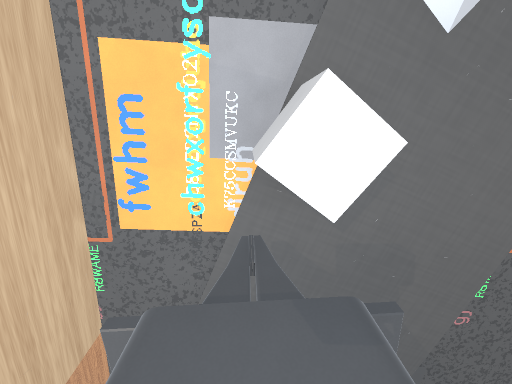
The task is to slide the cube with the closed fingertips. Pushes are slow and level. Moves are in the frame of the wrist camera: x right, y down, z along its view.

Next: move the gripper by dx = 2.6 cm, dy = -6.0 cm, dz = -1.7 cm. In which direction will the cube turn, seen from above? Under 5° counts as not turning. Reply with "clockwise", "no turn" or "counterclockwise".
clockwise

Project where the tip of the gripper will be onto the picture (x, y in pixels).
(297, 140)

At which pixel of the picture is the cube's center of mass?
(316, 147)
